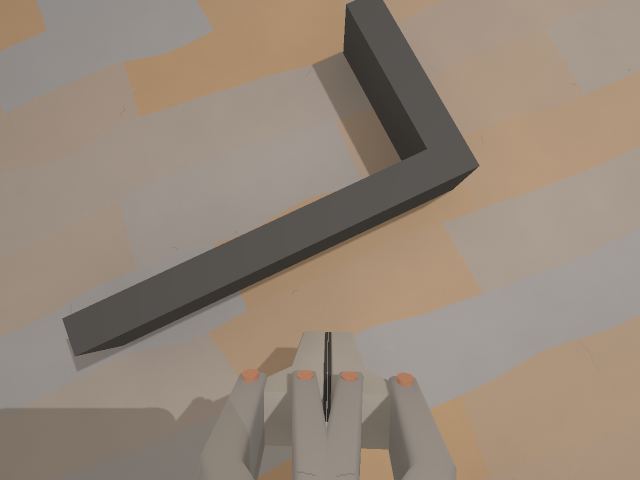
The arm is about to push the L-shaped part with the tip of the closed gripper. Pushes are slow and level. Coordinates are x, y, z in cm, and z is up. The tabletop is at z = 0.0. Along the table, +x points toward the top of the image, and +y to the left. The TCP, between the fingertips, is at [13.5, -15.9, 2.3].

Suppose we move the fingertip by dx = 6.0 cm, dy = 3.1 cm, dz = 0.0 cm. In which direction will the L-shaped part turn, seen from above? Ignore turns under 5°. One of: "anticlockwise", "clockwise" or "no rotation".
clockwise

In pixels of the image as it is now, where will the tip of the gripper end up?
[250, 200]

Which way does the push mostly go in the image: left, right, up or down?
up

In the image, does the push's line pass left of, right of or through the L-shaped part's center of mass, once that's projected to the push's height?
Left of it

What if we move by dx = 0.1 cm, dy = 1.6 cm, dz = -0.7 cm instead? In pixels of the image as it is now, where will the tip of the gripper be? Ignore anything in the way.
[288, 345]

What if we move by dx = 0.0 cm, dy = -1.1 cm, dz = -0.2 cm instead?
[355, 350]

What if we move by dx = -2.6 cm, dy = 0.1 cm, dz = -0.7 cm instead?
[326, 418]

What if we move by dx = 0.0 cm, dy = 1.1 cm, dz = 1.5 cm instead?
[296, 358]

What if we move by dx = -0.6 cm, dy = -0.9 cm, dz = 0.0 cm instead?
[350, 368]

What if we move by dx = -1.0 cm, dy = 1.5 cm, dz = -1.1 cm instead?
[291, 374]

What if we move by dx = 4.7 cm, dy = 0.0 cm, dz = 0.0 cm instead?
[327, 229]
